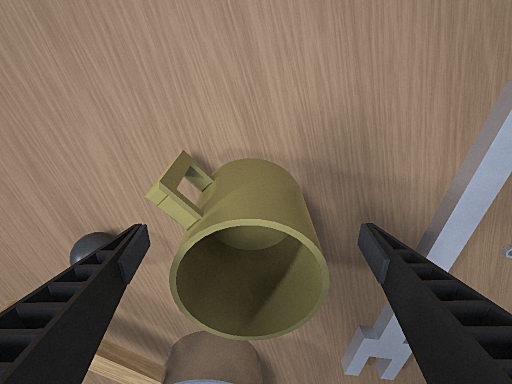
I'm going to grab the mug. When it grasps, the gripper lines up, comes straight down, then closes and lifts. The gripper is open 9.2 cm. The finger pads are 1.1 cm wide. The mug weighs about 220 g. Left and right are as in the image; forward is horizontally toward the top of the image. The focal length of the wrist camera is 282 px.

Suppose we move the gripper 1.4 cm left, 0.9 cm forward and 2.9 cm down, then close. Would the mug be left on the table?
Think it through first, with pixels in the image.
Open fingertips: (139, 187) and (316, 187)
Their height above the table: 6.4 cm
Way in: clear.
The fingers overlap it by 0.9 cm from their tips.
Width at the pads: 1.8 cm
Once gripped, the pads press on it head-on.
Weight: about 220 g
Center of mass: (244, 228), 5.7 cm horizontally from the middle of where it's gripped
The pads can hold that.
Answer: No
